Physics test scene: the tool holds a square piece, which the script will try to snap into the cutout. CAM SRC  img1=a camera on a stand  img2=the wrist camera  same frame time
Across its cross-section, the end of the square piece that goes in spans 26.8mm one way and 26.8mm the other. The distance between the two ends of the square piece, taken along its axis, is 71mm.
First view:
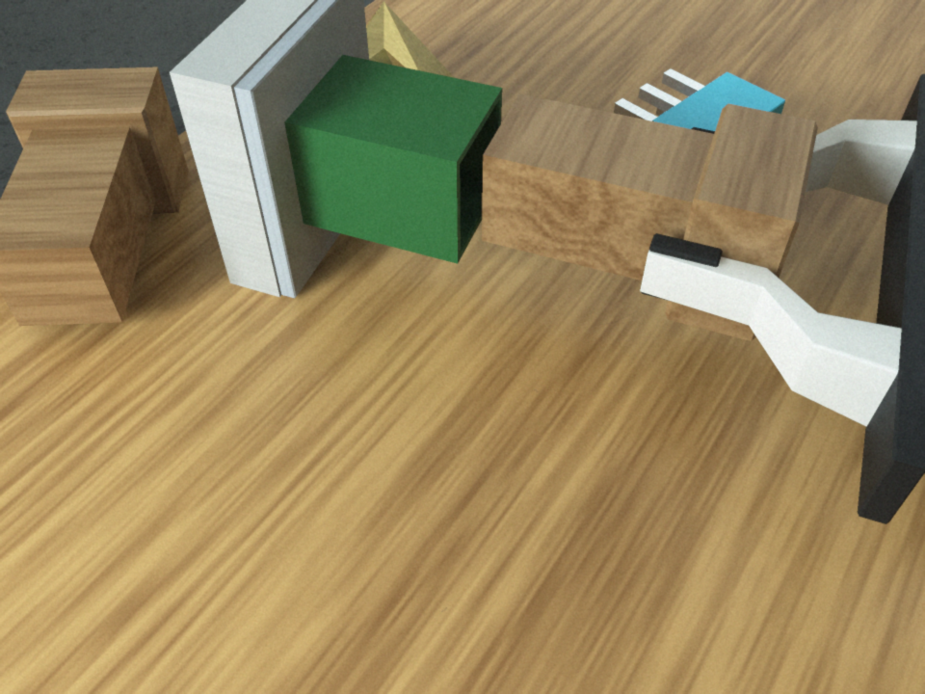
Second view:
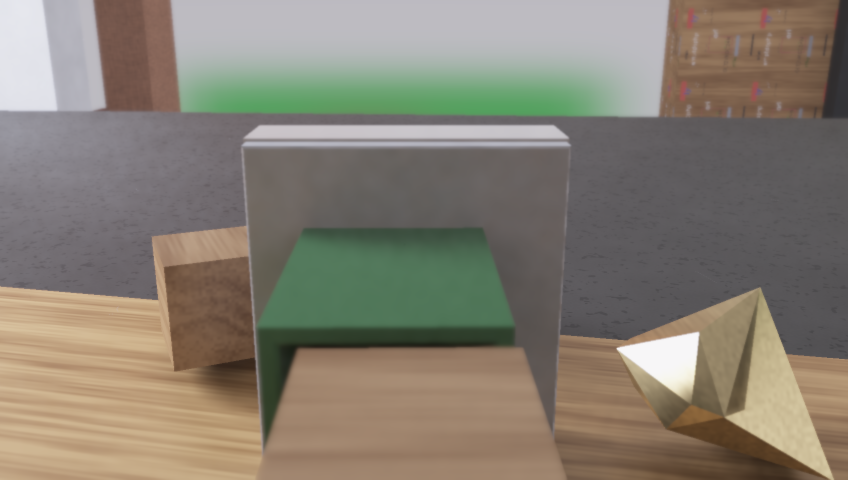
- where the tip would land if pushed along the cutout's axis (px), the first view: (484, 163)
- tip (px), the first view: (500, 167)
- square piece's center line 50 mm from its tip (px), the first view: (696, 212)
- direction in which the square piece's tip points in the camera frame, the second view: [-0.02, -0.29, 0.96]
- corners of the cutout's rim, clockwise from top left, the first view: (498, 102), (496, 187), (461, 250), (460, 164)
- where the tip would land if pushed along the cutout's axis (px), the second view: (411, 428)

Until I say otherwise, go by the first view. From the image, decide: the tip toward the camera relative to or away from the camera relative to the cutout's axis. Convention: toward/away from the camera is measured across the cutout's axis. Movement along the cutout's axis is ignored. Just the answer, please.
away

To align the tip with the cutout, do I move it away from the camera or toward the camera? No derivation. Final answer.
toward
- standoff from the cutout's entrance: 4.4 mm
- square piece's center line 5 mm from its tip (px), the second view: (411, 470)

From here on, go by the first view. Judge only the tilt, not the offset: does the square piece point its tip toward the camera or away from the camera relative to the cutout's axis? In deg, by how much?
0.0°
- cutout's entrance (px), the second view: (387, 440)
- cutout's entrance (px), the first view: (479, 176)
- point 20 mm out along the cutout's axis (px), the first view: (555, 194)
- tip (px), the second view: (411, 447)

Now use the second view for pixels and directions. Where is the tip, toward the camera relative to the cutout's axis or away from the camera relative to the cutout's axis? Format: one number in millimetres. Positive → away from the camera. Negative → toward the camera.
-1.9
